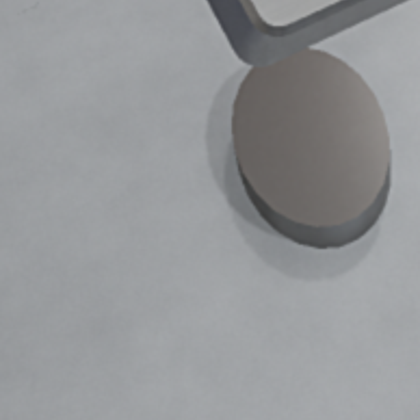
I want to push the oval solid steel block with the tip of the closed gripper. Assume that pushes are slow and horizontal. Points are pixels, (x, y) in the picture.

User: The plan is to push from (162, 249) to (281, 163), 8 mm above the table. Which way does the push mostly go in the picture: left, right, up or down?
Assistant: right

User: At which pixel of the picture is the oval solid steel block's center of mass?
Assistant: (311, 144)

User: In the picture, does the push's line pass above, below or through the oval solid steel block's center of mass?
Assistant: Through it

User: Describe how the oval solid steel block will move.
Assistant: It slides along with almost no turn.
